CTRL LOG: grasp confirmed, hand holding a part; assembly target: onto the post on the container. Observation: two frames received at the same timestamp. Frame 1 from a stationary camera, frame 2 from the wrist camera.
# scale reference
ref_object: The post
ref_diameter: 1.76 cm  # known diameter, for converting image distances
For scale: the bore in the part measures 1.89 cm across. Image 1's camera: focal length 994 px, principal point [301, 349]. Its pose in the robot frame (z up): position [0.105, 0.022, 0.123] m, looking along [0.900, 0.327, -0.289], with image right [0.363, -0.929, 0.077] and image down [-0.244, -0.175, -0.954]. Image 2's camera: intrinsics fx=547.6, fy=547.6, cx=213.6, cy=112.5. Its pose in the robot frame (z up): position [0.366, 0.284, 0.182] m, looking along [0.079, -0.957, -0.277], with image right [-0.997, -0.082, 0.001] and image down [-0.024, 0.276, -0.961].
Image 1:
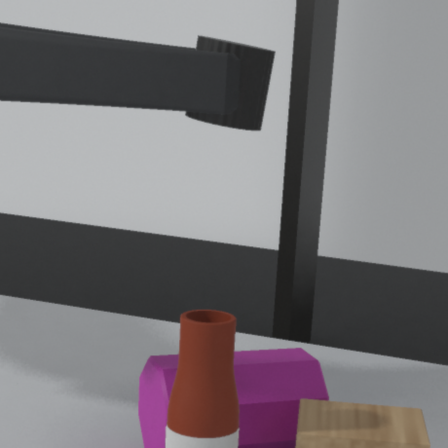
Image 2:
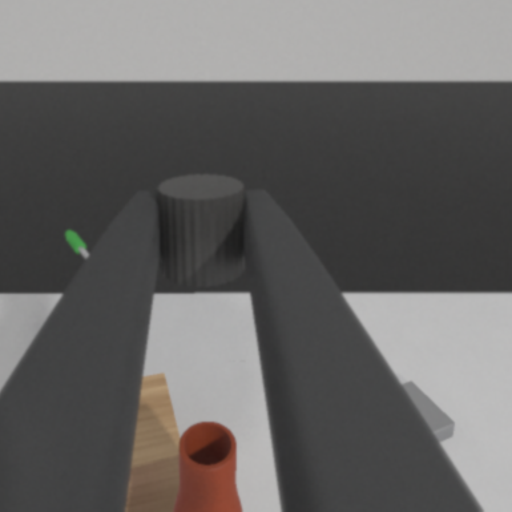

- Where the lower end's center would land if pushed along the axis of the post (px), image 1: [212, 316]
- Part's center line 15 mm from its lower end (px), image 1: [232, 71]
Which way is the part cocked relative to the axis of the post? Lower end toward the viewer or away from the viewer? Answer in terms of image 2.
Toward
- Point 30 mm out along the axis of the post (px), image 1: [213, 222]
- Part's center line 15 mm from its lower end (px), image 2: [201, 214]
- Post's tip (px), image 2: [207, 444]
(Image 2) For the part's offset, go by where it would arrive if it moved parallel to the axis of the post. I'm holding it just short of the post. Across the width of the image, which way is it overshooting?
To the left.
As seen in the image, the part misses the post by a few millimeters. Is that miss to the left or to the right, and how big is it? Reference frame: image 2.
To the left, 1.2 mm
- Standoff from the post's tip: 59.9 mm
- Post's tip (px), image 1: [208, 316]
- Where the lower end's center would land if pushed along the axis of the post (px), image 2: [203, 441]
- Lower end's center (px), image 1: [223, 122]
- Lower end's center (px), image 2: [202, 267]
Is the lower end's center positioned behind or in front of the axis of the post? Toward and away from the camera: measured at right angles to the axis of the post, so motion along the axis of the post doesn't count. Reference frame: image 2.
Behind
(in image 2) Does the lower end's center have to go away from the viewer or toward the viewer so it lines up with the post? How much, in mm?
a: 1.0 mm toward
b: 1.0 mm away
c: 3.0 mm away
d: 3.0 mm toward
a
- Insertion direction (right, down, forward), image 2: [0.00, 0.96, 0.28]
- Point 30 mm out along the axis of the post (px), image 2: [207, 361]
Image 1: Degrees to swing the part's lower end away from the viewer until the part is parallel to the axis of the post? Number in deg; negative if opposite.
-1
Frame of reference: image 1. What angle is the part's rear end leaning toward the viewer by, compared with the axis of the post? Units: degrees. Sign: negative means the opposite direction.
1
